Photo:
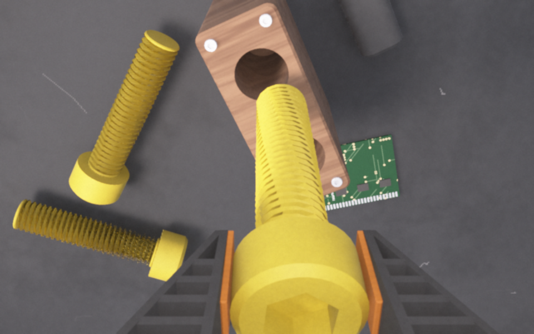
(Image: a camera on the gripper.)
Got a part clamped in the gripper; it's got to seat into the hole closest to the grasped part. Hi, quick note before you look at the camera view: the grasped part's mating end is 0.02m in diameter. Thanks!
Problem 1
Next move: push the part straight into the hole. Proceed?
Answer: No. Tilt the part's back end 4.6° toward the camera, pivoting on its tip. Shift the part 7.5 mm left and 10.0 mm toward the camera. Then push it straight in.

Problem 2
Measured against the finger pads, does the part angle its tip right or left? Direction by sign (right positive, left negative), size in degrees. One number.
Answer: -0.9
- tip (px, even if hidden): [281, 106]
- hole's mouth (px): [261, 75]
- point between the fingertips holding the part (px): [294, 246]
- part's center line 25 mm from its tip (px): [284, 138]
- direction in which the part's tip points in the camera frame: [-0.02, -0.55, 0.84]
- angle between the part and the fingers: 5.6°
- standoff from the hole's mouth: 8.1 mm
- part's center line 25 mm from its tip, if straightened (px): [283, 133]
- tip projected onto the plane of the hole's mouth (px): [280, 98]
